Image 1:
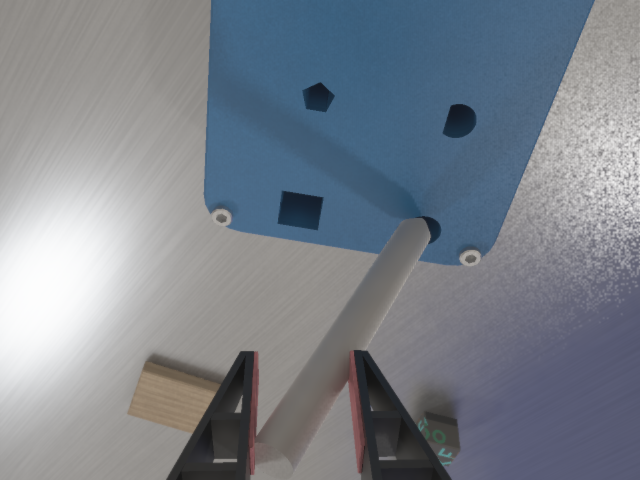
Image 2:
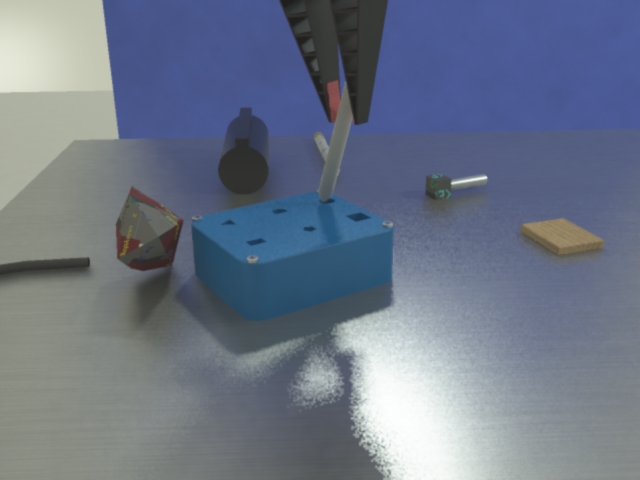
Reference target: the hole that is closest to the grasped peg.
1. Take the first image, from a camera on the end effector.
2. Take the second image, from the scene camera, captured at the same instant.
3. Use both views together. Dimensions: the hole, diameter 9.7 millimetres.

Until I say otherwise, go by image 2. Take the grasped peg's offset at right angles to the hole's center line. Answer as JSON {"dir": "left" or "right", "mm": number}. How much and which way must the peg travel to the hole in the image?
{"dir": "right", "mm": 2}
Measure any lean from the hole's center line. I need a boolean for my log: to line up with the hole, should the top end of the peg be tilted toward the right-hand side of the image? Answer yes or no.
no
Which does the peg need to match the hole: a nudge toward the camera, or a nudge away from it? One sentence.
It needs a nudge away from the camera.
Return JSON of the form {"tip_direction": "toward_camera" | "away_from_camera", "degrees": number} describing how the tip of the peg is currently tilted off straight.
{"tip_direction": "away_from_camera", "degrees": 18.0}
